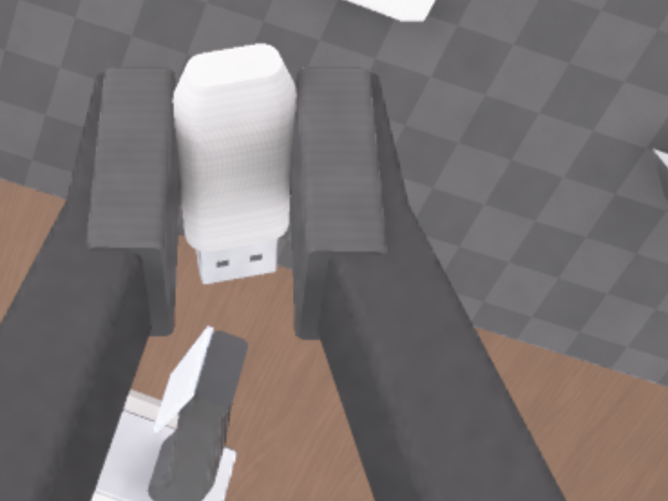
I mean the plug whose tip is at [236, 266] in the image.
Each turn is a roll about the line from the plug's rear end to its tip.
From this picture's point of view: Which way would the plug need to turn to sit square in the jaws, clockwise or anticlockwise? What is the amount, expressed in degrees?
12° clockwise
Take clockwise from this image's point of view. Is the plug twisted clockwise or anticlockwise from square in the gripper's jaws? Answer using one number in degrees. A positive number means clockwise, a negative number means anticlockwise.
-12
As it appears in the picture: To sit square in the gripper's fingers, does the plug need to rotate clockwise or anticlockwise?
Clockwise
